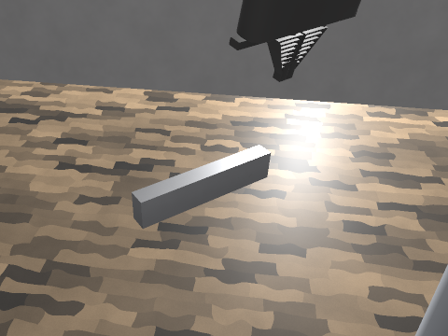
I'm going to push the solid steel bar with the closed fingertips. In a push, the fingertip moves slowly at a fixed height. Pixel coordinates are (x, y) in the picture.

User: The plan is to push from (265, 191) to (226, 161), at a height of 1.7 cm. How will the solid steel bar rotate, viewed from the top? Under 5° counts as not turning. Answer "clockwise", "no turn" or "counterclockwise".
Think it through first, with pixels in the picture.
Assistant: In the picture, it goes mostly left.
The center of mass is at (204, 184).
The push's line passes above the center of mass.
Pushing left, above the center of mass, turns it counterclockwise.
Answer: counterclockwise
